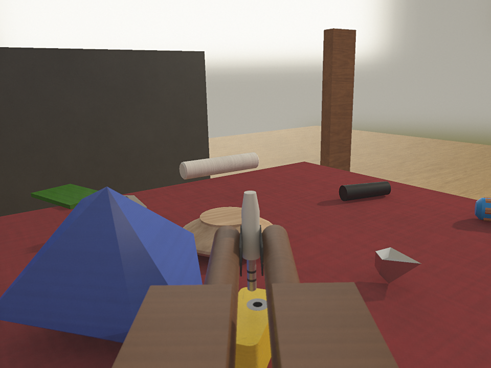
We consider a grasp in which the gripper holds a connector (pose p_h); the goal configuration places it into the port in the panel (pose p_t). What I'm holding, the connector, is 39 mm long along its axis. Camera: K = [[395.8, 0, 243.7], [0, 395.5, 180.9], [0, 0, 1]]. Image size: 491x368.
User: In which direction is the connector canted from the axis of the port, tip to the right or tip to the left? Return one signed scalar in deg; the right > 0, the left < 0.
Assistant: -0.1
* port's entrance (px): x=257, y=304
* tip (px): x=251, y=289
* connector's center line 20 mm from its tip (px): x=251, y=241
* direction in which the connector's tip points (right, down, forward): [0.02, 0.97, 0.25]
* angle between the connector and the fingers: 89.9°
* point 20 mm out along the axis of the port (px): x=256, y=256
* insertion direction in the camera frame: [0.02, 0.97, 0.25]
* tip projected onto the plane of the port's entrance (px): x=252, y=304
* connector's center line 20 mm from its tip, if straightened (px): x=250, y=241
